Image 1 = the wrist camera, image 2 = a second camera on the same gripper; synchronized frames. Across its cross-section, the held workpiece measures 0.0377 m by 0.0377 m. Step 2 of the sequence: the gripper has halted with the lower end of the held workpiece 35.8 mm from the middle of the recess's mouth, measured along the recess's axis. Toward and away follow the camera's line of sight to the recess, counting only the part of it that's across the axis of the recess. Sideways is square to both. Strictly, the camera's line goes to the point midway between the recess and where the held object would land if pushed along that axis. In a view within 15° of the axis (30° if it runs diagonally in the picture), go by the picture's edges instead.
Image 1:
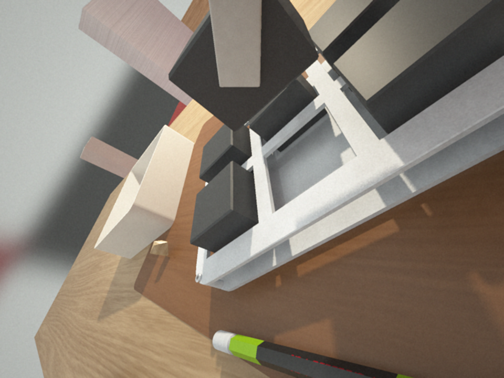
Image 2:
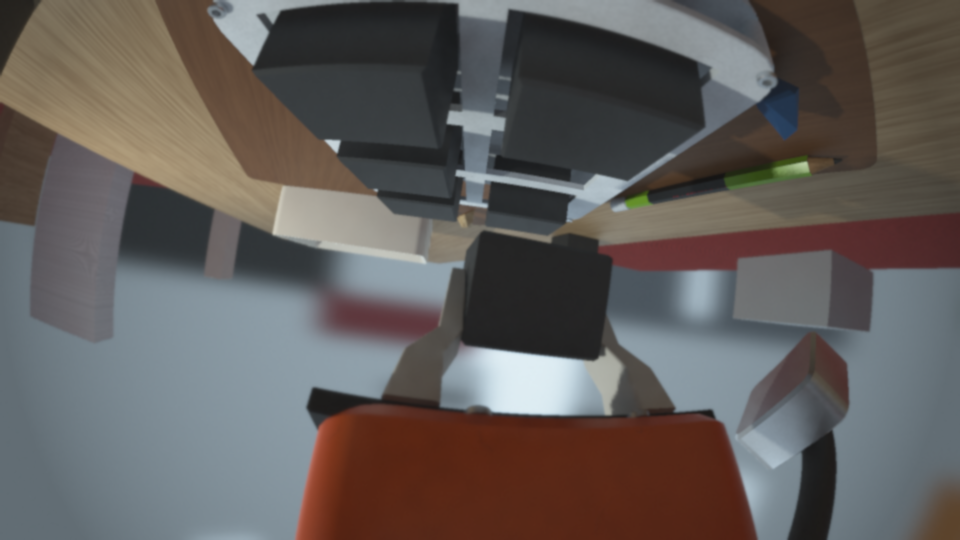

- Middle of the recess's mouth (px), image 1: [299, 155]
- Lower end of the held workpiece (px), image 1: [271, 76]
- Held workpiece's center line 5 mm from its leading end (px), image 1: [262, 66]
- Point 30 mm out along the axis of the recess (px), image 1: [254, 119]
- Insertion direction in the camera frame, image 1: [0.73, 0.44, 0.52]
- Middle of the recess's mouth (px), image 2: [546, 164]
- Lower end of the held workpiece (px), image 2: [531, 250]
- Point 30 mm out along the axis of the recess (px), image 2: [537, 241]
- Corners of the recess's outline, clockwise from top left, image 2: [491, 129], [624, 155], [583, 190], [485, 173]
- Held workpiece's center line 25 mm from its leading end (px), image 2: [519, 330]
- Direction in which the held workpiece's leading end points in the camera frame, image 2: [0.16, -0.98, 0.09]
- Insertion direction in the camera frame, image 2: [0.14, -0.99, 0.05]
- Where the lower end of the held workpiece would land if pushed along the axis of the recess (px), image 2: [543, 145]
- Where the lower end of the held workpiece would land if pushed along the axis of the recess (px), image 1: [324, 129]

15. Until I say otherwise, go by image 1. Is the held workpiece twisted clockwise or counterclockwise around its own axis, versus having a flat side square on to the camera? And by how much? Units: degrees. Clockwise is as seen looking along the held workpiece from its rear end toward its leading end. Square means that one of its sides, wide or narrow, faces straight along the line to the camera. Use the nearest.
Clockwise, 15 degrees

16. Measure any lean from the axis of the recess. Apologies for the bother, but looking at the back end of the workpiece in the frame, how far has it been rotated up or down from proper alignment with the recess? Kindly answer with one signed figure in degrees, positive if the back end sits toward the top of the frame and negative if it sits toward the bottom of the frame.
+2°

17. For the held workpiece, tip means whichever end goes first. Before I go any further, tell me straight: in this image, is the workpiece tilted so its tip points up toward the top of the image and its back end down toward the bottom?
No

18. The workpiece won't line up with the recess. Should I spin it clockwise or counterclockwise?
Spin it 6° counterclockwise.
